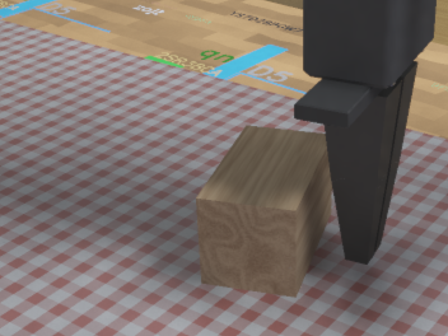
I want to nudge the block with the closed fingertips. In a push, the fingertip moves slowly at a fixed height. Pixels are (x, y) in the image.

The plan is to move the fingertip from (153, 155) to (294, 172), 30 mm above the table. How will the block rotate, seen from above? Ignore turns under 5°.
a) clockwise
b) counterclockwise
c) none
a

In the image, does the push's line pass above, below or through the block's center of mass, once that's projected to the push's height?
Above it

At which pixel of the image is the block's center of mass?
(269, 206)

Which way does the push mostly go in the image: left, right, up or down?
right
